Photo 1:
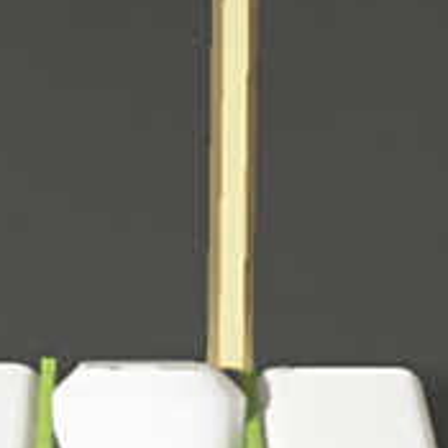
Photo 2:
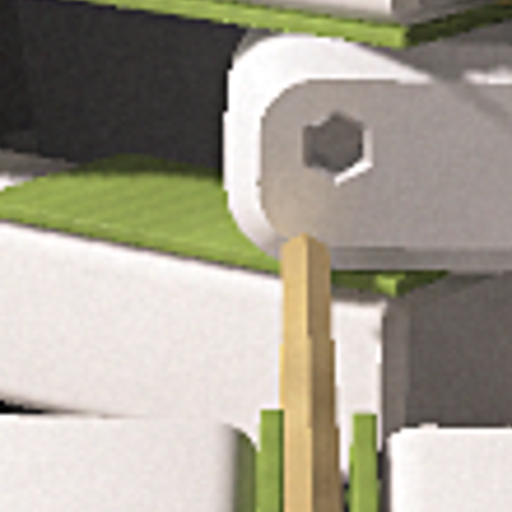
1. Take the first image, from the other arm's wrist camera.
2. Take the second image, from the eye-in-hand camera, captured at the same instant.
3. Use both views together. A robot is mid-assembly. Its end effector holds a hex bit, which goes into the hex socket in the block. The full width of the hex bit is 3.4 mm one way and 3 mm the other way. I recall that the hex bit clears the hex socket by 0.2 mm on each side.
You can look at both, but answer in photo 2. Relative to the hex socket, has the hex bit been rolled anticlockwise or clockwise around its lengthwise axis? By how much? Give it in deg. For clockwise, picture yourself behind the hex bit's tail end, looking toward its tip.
clockwise, 1°

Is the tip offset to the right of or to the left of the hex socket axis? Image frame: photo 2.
left

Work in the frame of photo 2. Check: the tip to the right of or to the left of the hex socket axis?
left

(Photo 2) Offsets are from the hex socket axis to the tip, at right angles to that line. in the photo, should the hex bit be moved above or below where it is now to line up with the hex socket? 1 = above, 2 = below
1

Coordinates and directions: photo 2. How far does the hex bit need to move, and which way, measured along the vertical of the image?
7 mm toward the top
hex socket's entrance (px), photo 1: (135, 368)
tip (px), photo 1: (230, 368)
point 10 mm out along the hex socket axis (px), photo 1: (137, 239)
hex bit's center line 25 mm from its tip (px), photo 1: (234, 41)
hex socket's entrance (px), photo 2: (336, 146)
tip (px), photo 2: (304, 258)
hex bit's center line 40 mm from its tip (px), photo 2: (309, 465)
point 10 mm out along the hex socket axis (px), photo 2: (339, 184)
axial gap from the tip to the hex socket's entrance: 0 mm
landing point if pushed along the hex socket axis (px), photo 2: (304, 257)
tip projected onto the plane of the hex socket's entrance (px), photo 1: (229, 370)

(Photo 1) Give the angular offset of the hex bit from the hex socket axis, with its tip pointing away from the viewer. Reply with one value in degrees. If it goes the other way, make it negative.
0
